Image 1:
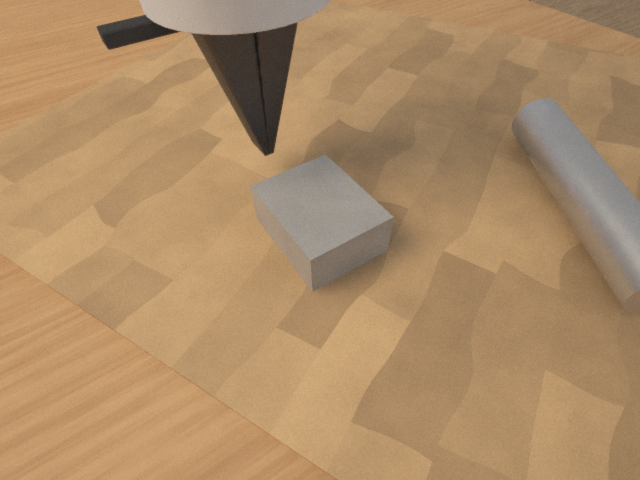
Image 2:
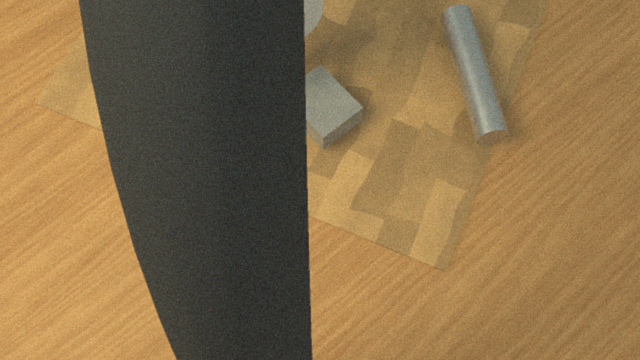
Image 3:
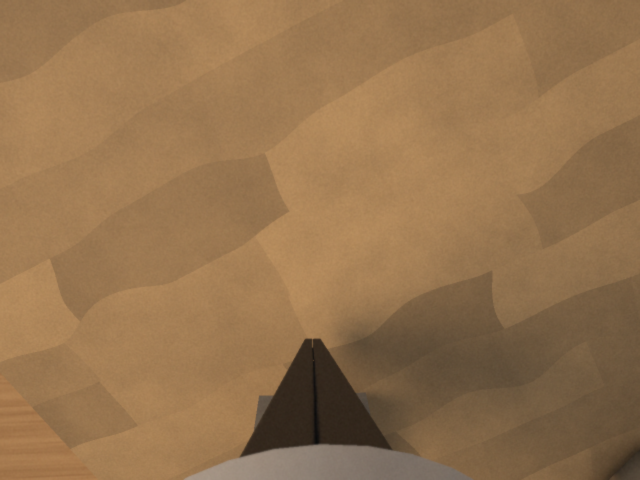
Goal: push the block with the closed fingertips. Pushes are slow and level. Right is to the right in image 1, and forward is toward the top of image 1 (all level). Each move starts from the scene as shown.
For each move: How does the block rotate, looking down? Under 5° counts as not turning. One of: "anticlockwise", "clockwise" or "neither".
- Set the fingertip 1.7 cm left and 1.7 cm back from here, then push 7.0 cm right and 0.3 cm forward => clockwise
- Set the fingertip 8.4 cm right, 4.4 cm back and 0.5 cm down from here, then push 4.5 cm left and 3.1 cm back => clockwise
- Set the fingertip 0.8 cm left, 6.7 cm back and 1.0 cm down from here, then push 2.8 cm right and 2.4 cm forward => clockwise
